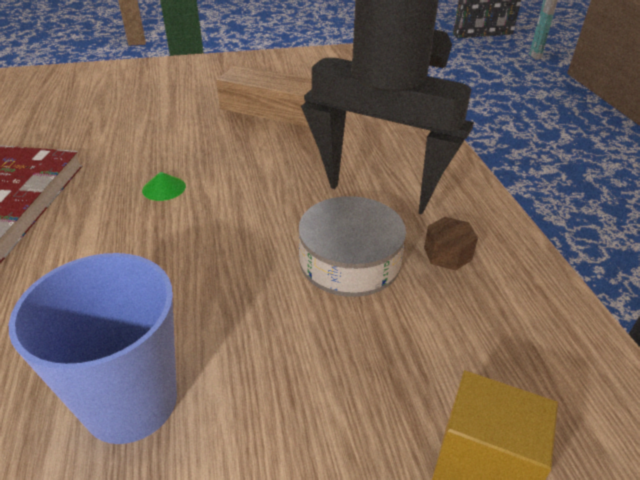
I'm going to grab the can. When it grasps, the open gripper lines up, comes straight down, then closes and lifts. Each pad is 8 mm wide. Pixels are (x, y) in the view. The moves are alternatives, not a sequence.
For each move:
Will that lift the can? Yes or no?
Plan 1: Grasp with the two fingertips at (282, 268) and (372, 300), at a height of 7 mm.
No
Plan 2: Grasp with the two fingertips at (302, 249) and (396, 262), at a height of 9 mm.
No
